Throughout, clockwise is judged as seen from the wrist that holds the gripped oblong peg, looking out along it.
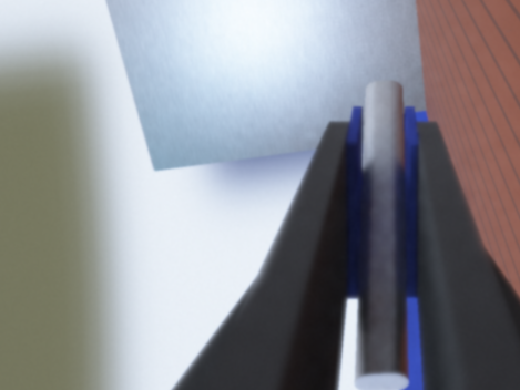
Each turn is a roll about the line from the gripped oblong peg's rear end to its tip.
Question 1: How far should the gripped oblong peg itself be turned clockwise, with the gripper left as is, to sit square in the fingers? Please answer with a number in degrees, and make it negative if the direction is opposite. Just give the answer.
5

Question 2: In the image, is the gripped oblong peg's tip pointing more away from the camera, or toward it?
Away
